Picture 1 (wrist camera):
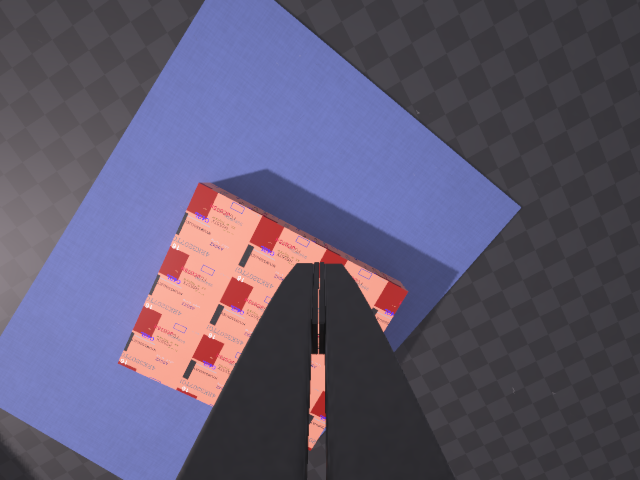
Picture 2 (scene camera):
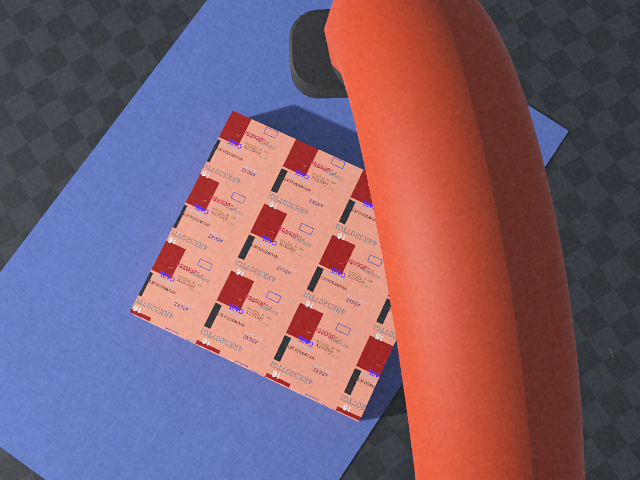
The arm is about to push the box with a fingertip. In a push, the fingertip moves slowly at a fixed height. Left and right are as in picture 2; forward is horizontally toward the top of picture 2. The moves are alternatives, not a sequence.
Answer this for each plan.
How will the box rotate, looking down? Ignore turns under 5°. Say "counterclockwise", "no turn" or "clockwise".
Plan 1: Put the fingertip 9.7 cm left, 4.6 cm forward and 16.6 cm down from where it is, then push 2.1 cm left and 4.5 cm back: counterclockwise
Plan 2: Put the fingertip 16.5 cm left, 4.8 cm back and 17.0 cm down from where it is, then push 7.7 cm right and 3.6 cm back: no turn
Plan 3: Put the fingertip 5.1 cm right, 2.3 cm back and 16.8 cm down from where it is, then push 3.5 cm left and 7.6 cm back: clockwise
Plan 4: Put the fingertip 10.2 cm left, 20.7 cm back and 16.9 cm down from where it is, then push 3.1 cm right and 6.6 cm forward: no turn
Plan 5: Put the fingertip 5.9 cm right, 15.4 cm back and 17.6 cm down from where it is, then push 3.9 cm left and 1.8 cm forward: no turn
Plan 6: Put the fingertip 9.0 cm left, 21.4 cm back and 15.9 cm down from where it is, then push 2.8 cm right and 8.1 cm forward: no turn
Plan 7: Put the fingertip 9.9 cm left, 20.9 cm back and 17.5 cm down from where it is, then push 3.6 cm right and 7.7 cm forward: no turn
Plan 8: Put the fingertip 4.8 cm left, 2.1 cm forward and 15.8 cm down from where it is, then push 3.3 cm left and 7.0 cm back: counterclockwise
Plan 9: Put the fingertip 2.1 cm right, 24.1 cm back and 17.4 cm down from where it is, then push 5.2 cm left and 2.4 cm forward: clockwise
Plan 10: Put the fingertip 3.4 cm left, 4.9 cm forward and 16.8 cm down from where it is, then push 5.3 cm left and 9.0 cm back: counterclockwise
